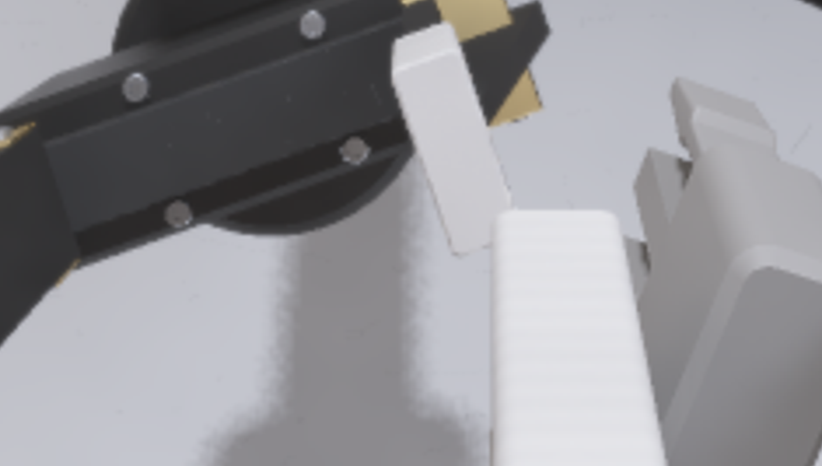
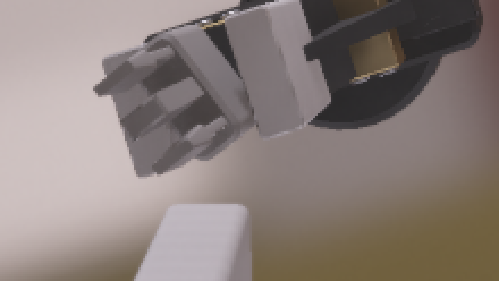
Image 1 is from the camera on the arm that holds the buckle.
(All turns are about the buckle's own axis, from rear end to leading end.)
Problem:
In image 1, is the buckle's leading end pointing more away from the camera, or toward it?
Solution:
Away
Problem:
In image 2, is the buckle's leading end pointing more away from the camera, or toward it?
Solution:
Toward
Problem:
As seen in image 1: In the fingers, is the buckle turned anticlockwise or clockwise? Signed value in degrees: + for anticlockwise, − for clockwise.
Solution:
-20.1
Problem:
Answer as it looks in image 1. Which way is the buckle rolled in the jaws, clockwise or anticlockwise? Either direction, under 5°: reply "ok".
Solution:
Clockwise
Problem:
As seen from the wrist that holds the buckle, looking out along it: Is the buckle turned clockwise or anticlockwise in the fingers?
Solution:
Clockwise
